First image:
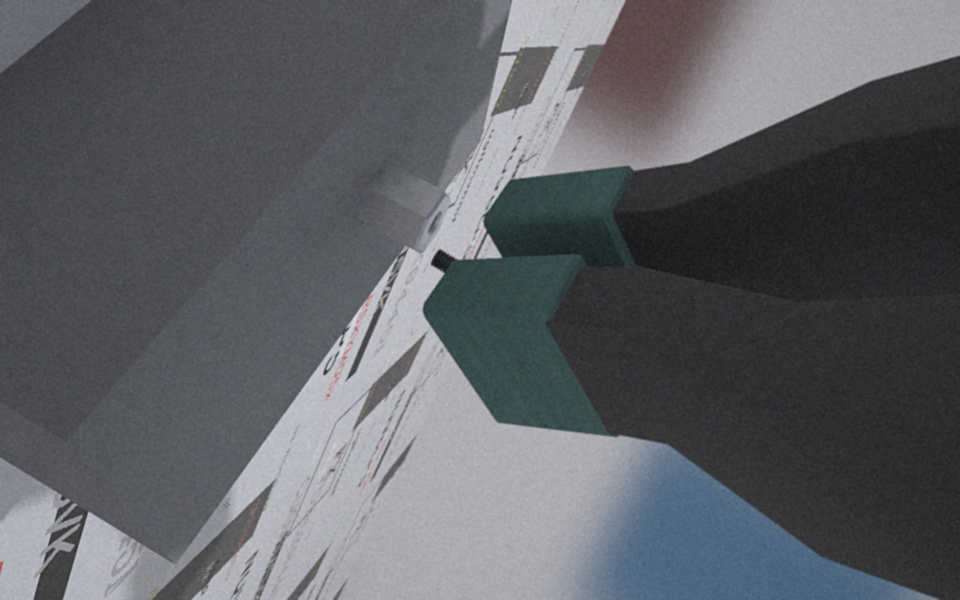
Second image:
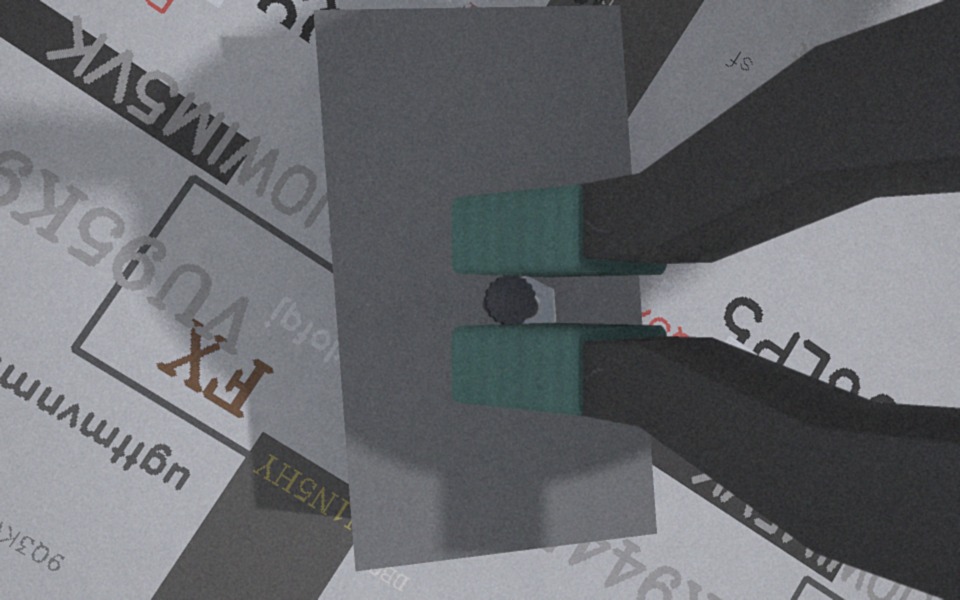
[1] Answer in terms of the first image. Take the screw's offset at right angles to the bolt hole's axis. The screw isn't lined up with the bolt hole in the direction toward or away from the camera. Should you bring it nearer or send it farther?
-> Nearer
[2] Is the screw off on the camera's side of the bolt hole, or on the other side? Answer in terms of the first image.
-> the other side
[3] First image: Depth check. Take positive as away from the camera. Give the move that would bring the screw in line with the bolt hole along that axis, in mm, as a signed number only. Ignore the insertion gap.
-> -4.9
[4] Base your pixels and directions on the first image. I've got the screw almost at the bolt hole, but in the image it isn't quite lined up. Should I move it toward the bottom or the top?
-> top
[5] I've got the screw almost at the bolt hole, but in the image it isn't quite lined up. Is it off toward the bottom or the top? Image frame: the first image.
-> bottom
